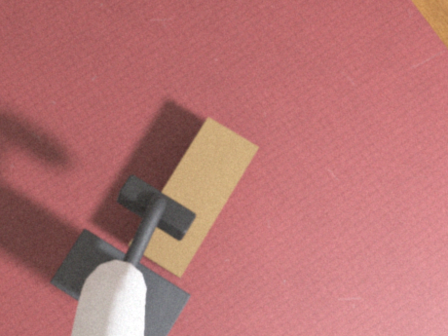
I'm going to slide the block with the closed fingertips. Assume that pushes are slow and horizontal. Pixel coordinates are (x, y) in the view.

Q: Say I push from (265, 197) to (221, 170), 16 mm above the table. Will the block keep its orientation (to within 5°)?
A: No.
